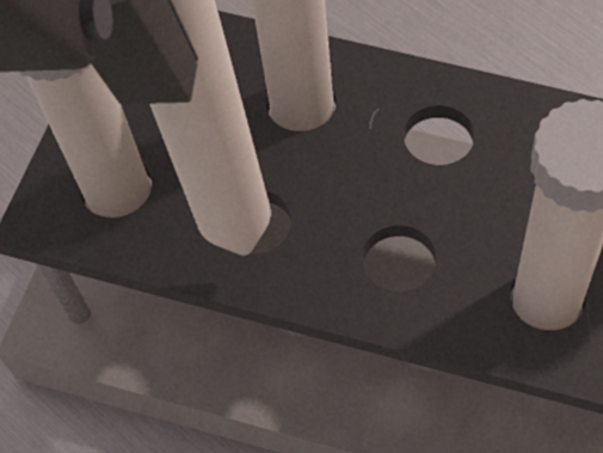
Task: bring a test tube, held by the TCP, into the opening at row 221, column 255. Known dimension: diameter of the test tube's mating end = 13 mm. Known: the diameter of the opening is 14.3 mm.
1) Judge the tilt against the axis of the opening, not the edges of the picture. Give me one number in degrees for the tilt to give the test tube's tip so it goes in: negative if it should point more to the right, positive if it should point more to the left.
+2.0°
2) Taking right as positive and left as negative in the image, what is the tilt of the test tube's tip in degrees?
2.0°
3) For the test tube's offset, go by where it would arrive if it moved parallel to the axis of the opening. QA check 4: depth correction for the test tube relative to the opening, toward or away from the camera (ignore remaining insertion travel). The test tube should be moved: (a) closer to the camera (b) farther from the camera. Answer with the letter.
b
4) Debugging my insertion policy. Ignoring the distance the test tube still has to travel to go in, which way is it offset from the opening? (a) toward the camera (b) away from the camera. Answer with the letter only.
a
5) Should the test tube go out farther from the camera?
Yes
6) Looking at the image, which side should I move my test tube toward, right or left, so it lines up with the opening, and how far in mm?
Right, 3.2 mm
